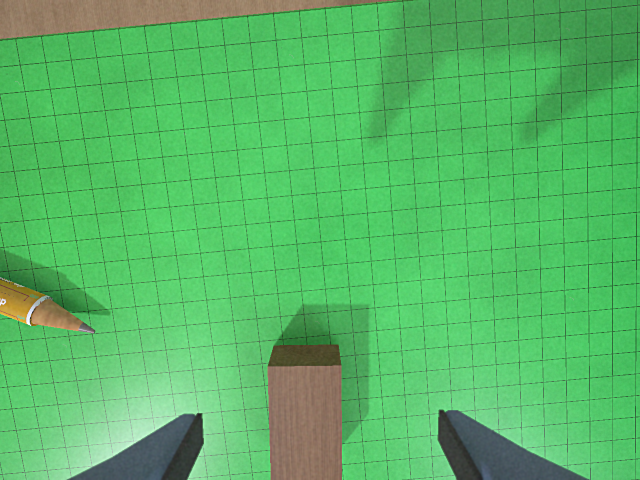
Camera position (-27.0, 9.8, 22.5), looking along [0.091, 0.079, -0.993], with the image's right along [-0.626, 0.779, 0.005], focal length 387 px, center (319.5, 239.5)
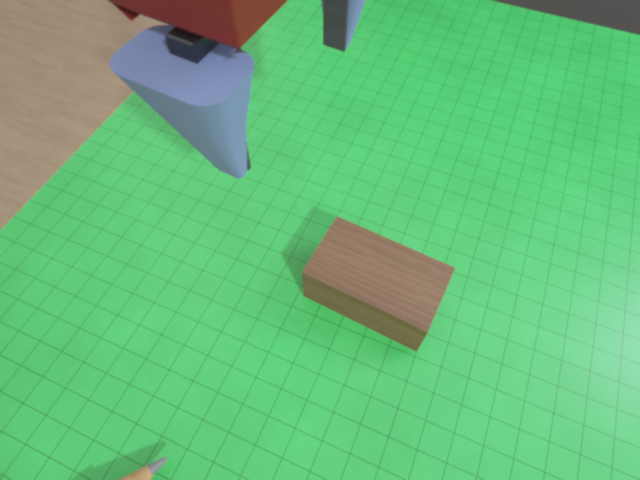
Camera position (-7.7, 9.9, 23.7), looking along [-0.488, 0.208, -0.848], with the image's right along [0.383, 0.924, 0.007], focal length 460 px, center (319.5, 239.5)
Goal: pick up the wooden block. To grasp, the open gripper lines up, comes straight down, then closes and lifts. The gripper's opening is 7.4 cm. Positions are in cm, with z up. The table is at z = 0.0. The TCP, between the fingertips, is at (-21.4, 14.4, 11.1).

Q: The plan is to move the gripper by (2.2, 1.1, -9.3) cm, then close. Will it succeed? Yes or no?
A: Yes

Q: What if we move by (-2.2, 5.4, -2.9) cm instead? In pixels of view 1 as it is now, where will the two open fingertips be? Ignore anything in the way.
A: (367, 421) and (553, 419)

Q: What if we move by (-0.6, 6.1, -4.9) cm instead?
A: (352, 430) and (514, 428)

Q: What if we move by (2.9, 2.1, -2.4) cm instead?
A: (219, 475) and (409, 472)

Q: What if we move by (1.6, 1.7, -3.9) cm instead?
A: (240, 422) and (415, 420)
